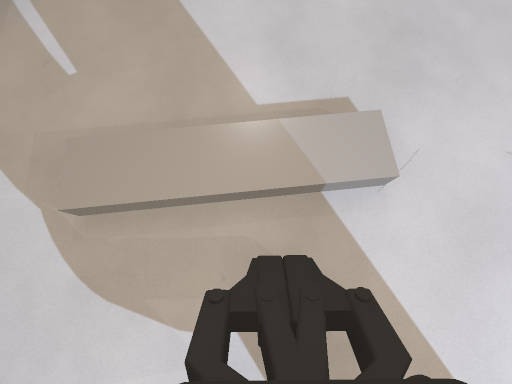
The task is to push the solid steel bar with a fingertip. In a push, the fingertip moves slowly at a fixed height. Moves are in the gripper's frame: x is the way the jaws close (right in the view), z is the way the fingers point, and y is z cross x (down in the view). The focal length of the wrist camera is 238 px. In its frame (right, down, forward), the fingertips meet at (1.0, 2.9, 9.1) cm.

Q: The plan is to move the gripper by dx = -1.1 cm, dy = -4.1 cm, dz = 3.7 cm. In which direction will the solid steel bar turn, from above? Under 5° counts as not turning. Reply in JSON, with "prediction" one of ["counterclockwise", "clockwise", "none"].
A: {"prediction": "counterclockwise"}

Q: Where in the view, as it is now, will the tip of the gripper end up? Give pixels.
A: (251, 136)

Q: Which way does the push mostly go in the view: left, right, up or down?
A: up
